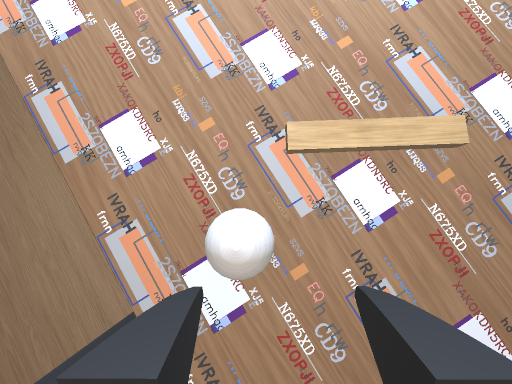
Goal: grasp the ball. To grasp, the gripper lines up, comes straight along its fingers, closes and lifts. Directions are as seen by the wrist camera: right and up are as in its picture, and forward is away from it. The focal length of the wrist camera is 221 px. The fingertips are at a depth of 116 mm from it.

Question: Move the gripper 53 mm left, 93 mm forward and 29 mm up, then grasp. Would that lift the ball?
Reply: No.

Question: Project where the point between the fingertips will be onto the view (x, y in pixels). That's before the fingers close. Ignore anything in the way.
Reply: [213, 215]
